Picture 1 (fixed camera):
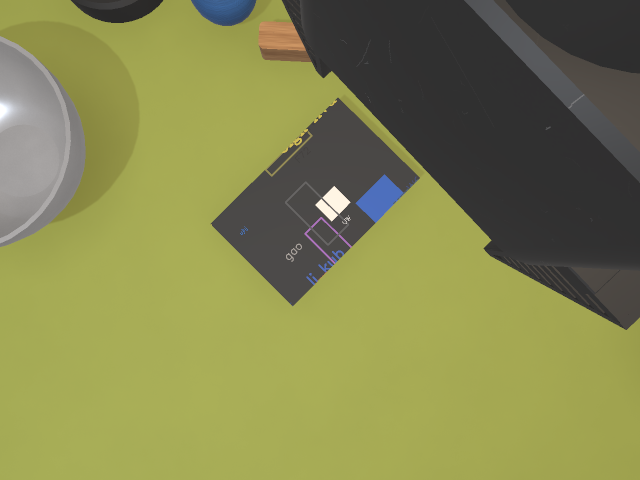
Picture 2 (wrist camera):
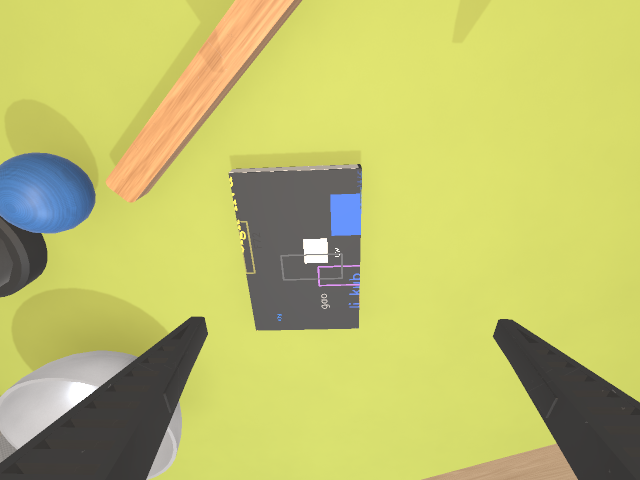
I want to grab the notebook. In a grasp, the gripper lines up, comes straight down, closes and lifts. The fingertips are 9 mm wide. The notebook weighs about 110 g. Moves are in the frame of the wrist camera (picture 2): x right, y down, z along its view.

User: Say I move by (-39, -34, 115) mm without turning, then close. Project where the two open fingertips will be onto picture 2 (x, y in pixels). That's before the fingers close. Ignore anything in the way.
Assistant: (210, 237) and (355, 237)

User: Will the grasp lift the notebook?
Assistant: No.

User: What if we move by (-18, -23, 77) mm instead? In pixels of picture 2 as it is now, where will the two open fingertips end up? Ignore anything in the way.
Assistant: (222, 255) and (396, 256)

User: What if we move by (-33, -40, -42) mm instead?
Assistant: (8, 207) and (454, 209)

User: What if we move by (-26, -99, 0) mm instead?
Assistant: (137, 62) and (425, 61)

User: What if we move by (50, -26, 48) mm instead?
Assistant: (333, 251) and (538, 252)
